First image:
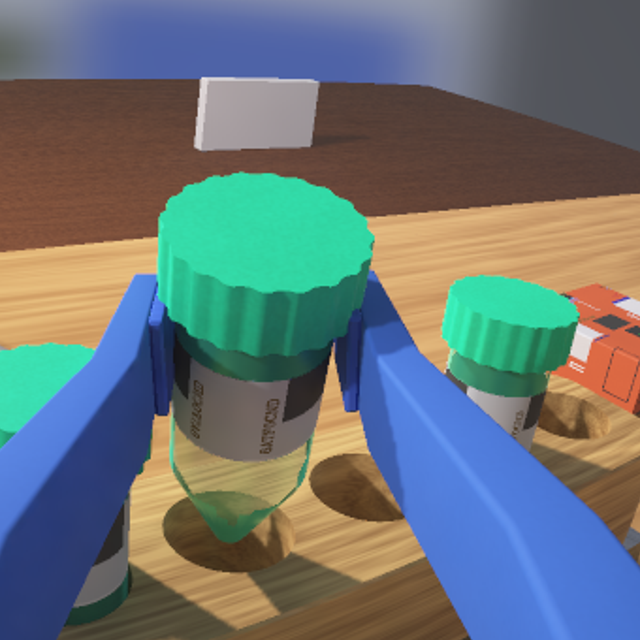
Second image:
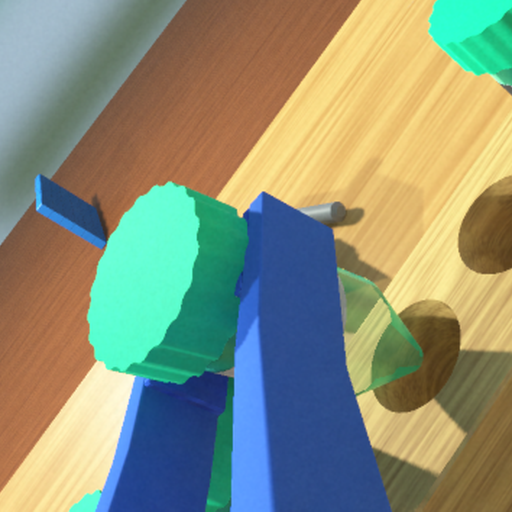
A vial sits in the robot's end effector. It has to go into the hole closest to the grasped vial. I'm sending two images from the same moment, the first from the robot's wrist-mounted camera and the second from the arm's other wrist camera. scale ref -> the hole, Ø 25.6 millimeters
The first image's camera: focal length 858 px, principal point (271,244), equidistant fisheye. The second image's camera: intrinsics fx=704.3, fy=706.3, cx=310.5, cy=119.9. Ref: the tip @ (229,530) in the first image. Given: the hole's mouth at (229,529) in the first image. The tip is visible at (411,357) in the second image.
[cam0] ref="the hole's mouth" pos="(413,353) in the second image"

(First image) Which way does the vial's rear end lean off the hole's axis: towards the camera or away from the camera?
Towards

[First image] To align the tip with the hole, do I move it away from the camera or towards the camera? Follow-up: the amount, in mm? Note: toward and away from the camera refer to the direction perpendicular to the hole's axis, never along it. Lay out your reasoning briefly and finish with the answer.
The first image: tip at (229,530), hole at (229,529)
The second image: tip at (411,357), hole at (413,353)
Let g be the gap along the axis, d the offset away from the first image's camera, and s the offset to the right in the first image
s ≈ 0.1 mm
In the first image it looks -0.2 mm out along the axis: 0.79 g + 0.62 d = -0.2
In the second image it looks 0.9 mm across the axis (down is positive): -0.67 d - 0.75 s = 0.9
Solving: g = 0.9 mm, d = -1.5 mm
Answer: Away, 1.5 mm

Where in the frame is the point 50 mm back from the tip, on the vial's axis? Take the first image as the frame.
(254,330)

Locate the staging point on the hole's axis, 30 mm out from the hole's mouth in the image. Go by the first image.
(244,394)

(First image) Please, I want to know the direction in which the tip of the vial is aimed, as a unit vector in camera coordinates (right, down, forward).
[-0.11, 0.82, 0.56]

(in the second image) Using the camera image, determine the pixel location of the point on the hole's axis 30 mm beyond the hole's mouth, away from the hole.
(313,287)

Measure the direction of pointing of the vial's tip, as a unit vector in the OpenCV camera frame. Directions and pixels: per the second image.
[0.70, 0.39, 0.59]

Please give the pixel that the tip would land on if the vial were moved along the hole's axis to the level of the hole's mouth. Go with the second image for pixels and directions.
(414,359)

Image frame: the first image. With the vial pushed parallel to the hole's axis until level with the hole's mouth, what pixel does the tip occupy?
(229,534)

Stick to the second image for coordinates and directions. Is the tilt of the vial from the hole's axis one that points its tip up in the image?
Yes

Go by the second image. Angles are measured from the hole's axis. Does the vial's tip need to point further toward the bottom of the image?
Yes
